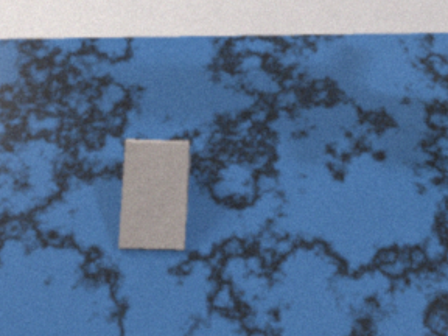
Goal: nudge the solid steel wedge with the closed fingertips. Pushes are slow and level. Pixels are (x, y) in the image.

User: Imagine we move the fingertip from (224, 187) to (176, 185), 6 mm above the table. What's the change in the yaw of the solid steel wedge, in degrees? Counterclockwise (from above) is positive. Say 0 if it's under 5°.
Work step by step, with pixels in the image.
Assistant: In the image, it goes mostly left.
The center of mass is at (156, 184).
The push's line passes through the center of mass.
Pushing left, through the center of mass, slides it with almost no turn.
Answer: 0
